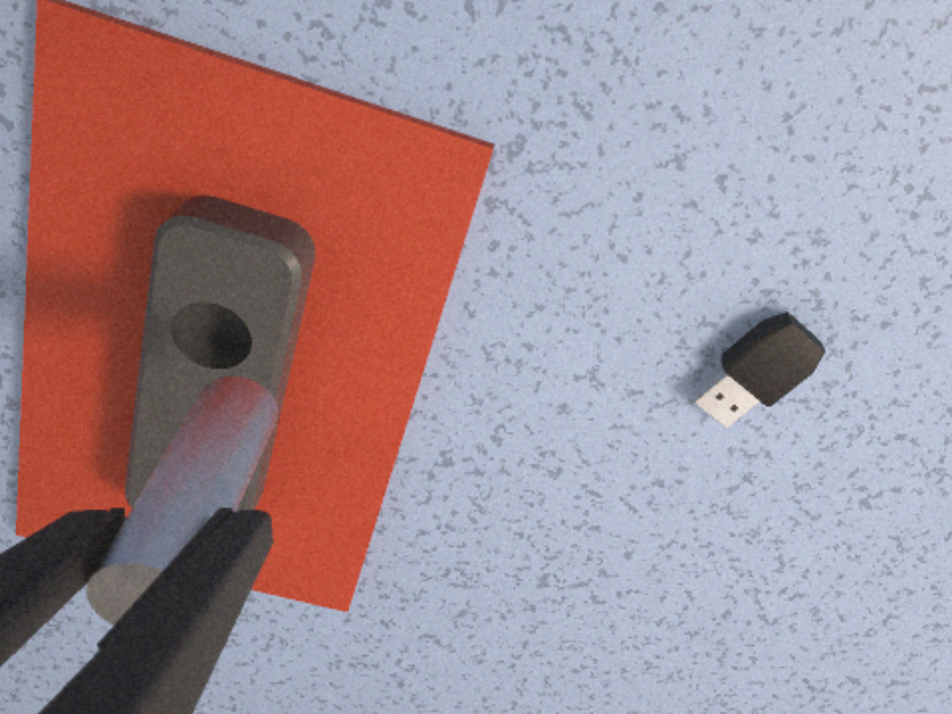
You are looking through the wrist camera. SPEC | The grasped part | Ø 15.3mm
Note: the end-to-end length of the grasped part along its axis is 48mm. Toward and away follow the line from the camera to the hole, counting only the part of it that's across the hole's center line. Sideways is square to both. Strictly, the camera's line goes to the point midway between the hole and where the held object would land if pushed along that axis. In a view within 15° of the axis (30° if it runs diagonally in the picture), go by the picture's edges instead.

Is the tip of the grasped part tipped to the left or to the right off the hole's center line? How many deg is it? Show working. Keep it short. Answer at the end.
Tip at (238, 407)
30 mm back along its center line: (183, 515)
If it were straight, that would be at (176, 515)
The difference has a component of 5.8 px to the right
At about 6.17 px/mm, that's 5.8 / 6.17 = 0.9 mm
Its tail end leans asin(0.9 / 30) = 2° that way, so its tip points to the left
So: Left, 2°
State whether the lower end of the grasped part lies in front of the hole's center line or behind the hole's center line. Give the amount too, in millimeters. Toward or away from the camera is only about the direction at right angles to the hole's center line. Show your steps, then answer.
Tip at (238, 407), hole at (211, 336)
Gap along the axis ≈ 26.8 mm
Pushed straight in, it lands at (280, 336)
Its miss has a component of 33.6 px toward the viewer
Scale that way ≈ 3.59 px/mm
Offset = 33.6 / 3.59 = 9.4 mm
So: In front, 9.4 mm
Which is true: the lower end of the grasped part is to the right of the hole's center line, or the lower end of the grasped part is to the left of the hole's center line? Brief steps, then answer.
Tip at (238, 407), hole at (211, 336)
Gap along the axis ≈ 26.8 mm
Pushed straight in, it lands at (280, 336)
Its miss has a component of 58.1 px to the right
Scale that way ≈ 4.66 px/mm
Offset = 58.1 / 4.66 = 12.5 mm
So: Right
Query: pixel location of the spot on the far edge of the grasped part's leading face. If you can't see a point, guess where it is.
(222, 432)
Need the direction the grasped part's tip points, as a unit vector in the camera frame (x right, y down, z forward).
[-0.04, -0.50, 0.87]
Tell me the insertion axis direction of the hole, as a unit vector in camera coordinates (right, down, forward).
[0.00, -0.50, 0.87]
